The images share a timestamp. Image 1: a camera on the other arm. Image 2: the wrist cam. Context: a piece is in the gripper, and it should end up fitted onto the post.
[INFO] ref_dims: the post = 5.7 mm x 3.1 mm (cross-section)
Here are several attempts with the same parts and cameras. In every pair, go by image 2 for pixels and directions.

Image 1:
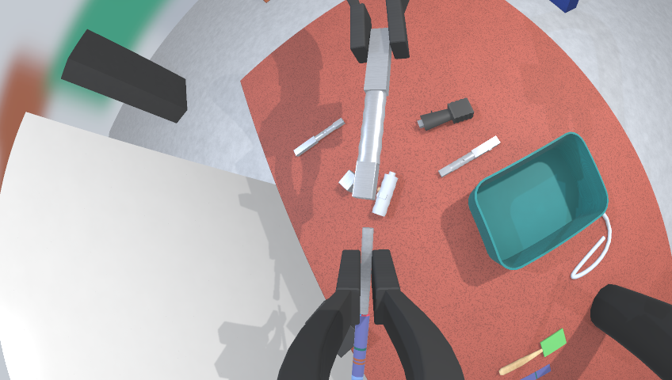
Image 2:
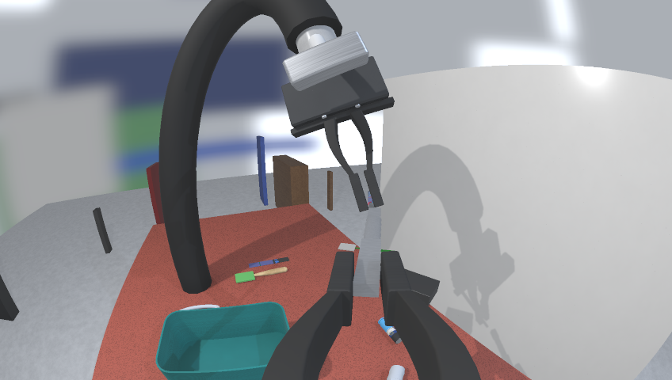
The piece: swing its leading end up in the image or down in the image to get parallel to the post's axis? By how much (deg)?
Down, 9 deg

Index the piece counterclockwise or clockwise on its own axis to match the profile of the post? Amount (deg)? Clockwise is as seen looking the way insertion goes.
Counterclockwise, 1 deg

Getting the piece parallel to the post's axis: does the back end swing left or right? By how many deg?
Right, 3 deg

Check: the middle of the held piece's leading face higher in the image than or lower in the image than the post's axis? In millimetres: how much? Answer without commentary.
Higher, 3.9 mm

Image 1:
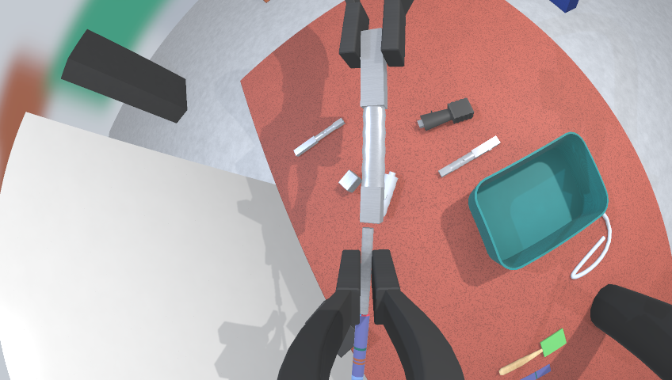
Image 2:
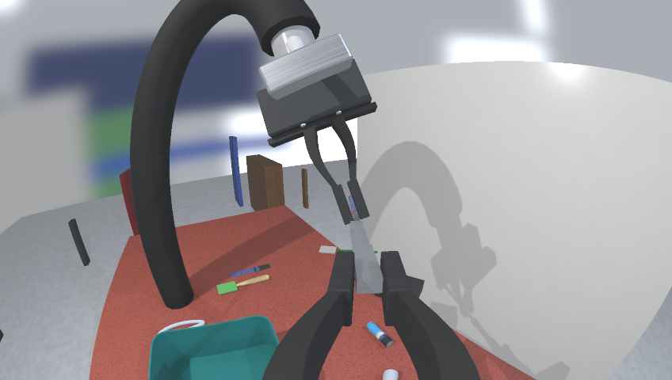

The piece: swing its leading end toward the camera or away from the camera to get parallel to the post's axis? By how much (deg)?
0 deg

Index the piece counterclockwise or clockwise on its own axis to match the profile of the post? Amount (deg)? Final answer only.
Counterclockwise, 4 deg

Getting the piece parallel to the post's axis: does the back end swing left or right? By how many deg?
0 deg

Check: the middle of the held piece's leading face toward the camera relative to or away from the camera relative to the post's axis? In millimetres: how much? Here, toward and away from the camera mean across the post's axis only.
Toward, 2.4 mm

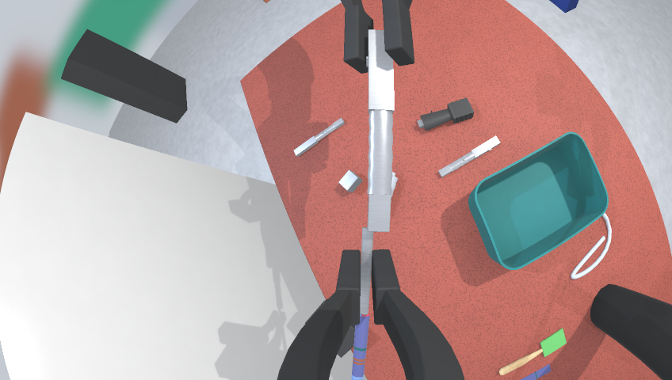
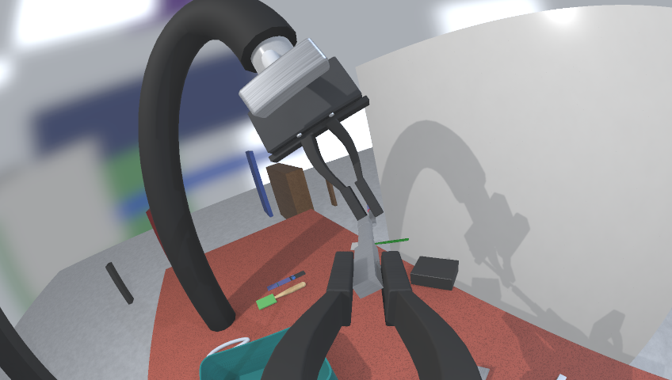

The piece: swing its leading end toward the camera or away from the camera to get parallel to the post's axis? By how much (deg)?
0 deg

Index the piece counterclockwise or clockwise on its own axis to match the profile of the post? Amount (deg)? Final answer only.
Clockwise, 16 deg

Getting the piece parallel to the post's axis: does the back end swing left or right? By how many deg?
0 deg

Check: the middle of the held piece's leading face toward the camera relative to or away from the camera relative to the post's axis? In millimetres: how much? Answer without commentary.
Toward, 4.1 mm
